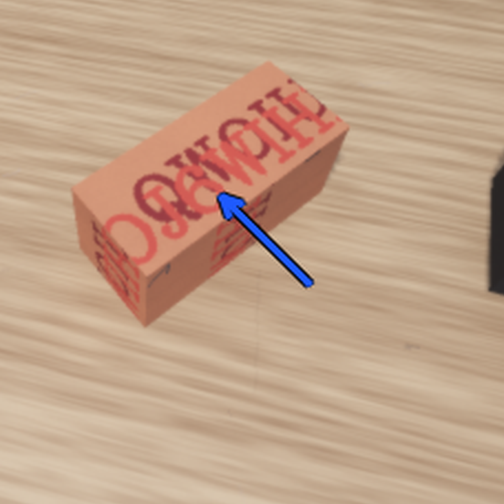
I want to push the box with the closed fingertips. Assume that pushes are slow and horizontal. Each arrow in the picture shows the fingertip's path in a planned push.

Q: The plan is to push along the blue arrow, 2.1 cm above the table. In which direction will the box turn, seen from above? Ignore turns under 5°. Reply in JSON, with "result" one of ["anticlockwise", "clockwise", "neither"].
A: {"result": "neither"}
